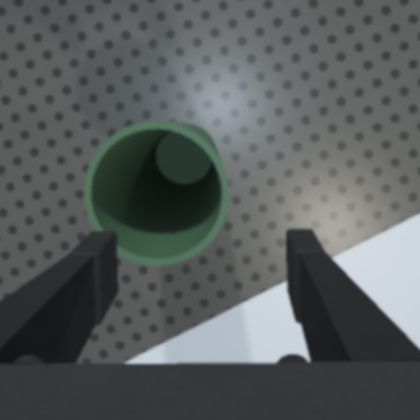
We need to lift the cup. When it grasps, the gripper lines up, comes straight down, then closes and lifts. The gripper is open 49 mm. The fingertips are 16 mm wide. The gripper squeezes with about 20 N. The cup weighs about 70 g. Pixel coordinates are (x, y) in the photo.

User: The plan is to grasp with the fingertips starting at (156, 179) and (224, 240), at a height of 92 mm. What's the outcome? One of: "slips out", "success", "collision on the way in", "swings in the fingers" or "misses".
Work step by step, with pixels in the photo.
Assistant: Way in: clear.
The fingers overlap it by 23 mm from their tips.
Width at the pads: 5 mm
Once gripped, the pads press on it about 10° from head-on.
Weight: about 70 g
Center of mass: (174, 169), 32 mm horizontally from the middle of where it's gripped
The pads can hold that.
Answer: success
